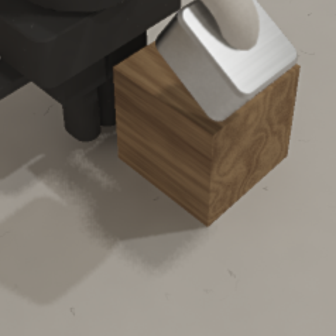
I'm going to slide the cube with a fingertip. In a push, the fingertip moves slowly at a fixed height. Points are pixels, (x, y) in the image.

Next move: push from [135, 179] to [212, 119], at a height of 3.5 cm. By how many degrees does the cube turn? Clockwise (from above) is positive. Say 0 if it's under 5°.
-15

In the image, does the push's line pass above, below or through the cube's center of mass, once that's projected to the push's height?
Below it
